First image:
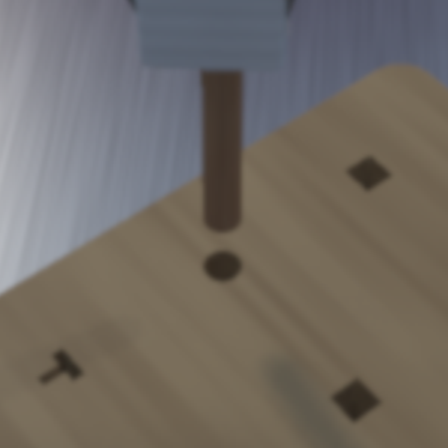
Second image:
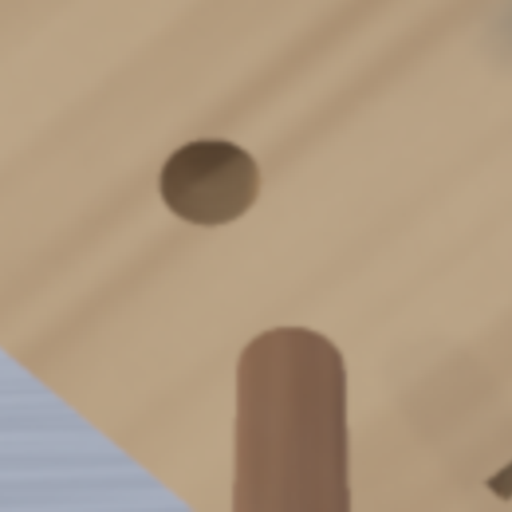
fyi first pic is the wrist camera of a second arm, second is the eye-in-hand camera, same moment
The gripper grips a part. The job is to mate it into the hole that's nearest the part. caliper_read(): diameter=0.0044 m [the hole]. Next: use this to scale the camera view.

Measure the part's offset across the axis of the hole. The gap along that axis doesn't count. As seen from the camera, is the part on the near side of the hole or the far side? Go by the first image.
near
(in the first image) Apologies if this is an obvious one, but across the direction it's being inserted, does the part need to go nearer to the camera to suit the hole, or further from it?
further
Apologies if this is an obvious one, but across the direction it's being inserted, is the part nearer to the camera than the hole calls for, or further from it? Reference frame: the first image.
nearer
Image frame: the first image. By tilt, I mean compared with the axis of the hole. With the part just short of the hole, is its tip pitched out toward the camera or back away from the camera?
Out toward the camera
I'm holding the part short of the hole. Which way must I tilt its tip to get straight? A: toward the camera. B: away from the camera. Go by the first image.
B
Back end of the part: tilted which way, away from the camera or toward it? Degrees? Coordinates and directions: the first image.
Away from the camera, 3°
